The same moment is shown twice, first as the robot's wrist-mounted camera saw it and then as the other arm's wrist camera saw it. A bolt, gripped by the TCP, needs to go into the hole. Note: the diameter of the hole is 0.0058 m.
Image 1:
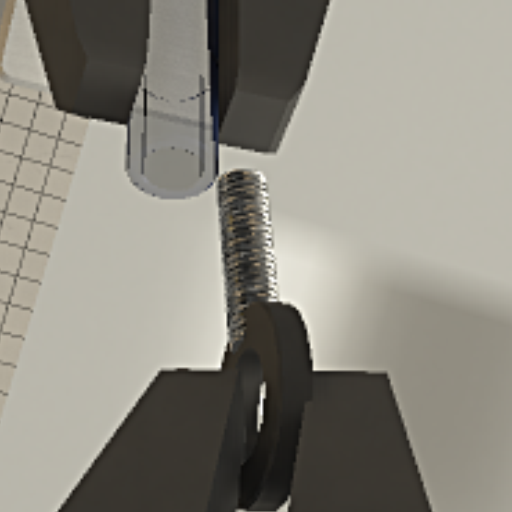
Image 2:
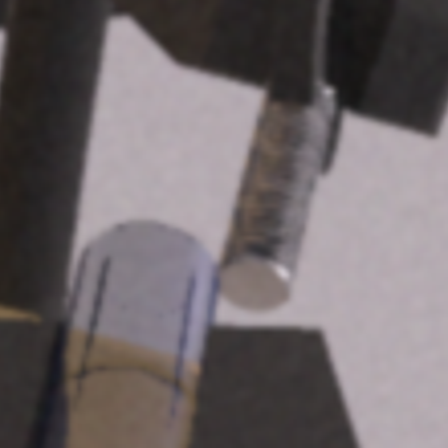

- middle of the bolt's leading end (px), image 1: (241, 181)
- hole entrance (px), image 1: (172, 170)
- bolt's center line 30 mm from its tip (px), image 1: (265, 460)
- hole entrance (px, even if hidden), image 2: (148, 276)
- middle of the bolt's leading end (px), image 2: (252, 287)
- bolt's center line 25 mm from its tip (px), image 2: (314, 36)
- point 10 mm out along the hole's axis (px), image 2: (164, 185)
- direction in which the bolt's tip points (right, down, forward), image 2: [-0.09, 0.67, -0.73]
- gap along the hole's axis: 2 mm
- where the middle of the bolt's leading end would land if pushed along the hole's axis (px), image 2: (250, 301)
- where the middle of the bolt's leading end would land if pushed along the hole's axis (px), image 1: (241, 170)
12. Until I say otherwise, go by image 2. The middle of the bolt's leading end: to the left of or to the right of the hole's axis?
right
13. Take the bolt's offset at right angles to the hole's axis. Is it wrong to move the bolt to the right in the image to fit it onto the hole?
Yes
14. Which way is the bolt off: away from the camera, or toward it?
away
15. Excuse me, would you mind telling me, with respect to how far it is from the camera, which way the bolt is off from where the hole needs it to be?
Too far from the camera
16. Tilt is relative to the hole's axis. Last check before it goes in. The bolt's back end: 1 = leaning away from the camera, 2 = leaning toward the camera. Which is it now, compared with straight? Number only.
2
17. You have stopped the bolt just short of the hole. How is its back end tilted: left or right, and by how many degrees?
Right, 4.6°
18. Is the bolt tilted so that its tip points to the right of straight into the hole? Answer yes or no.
no
